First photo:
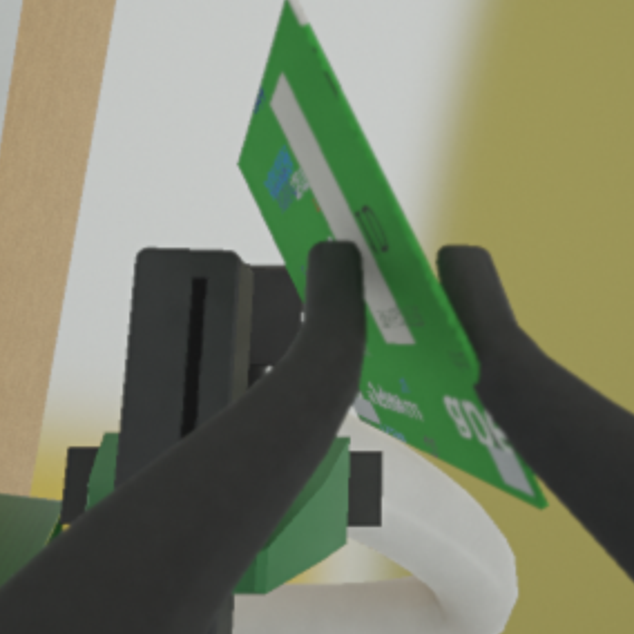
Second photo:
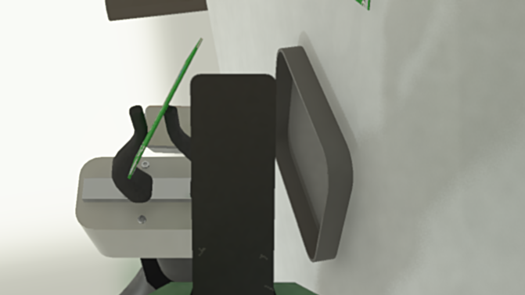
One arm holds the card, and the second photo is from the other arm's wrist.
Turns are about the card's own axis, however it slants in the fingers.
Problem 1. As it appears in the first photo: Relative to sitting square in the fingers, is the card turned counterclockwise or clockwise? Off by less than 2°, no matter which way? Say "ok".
Counterclockwise
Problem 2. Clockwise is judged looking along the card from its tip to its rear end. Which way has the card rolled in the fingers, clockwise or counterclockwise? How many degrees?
Clockwise, 29°
